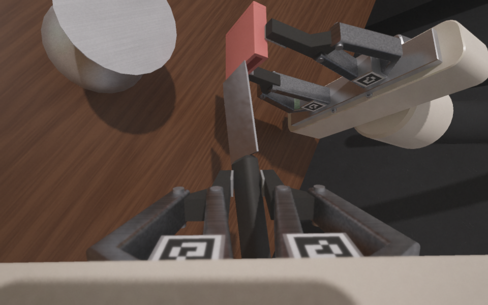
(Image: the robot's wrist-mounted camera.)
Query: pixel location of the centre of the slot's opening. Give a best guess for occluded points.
(245, 70)

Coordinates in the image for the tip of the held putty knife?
(233, 72)

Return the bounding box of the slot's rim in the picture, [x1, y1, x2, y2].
[229, 56, 263, 81]

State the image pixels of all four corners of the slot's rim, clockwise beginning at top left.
(229, 79), (256, 56), (263, 58), (236, 81)

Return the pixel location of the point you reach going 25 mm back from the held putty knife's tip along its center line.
(238, 111)

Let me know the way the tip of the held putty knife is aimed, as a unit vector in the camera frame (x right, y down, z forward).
[-0.12, -0.96, 0.26]

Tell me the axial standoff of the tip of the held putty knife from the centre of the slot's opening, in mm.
5.5

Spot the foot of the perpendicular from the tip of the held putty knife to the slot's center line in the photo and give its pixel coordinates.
(245, 78)

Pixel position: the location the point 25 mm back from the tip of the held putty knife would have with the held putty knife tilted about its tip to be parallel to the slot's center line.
(233, 111)

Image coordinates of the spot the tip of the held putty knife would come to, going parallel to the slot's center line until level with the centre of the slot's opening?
(233, 64)

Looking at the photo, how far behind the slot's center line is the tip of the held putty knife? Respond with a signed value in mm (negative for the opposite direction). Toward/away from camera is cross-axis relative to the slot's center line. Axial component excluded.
-6.6

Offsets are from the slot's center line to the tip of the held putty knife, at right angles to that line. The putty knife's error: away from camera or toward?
Toward the camera.

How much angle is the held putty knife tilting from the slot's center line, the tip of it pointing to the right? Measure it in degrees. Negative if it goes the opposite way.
-6

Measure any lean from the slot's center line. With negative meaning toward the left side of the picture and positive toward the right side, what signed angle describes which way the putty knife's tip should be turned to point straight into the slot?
+6°

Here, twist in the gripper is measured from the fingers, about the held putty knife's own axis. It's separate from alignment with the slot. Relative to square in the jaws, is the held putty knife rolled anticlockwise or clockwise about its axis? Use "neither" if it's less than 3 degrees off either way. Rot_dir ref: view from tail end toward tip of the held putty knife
clockwise
